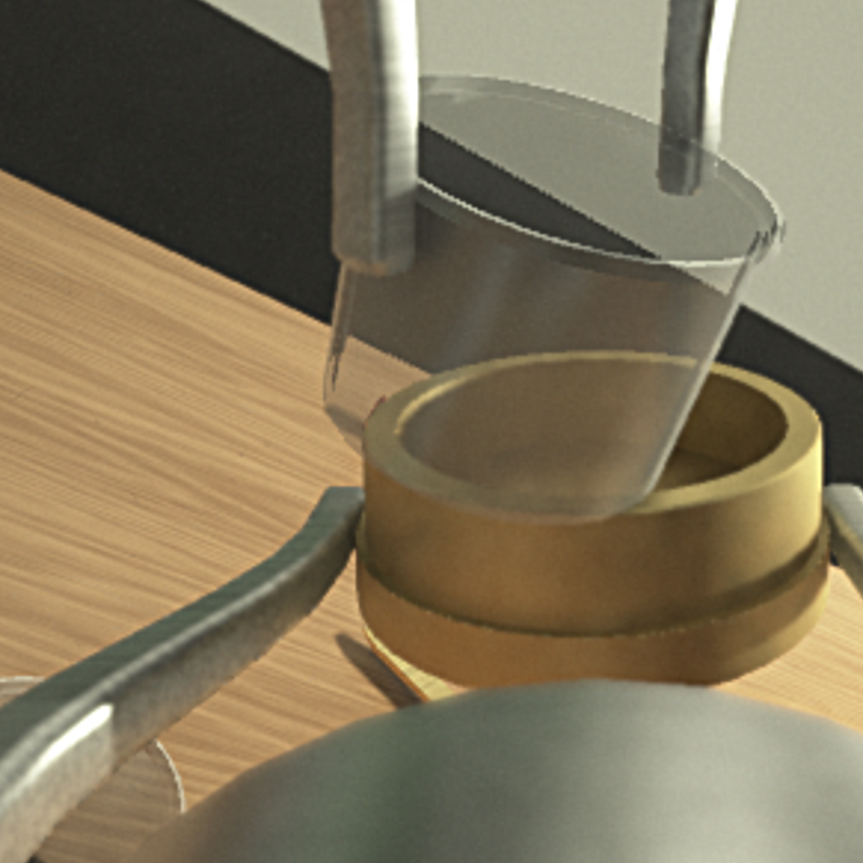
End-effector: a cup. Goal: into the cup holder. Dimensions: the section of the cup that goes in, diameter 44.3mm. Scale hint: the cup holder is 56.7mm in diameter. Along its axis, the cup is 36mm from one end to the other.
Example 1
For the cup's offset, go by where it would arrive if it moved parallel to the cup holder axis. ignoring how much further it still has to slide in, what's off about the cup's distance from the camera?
it's too close
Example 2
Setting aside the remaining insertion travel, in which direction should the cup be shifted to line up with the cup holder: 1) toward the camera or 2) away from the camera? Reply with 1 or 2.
2
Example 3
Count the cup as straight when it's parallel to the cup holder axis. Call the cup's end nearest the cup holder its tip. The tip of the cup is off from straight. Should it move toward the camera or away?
toward
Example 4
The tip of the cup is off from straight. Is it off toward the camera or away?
away
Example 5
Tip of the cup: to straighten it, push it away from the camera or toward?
Toward
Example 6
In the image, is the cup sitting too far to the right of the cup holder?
No
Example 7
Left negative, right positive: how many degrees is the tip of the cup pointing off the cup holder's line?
-16°
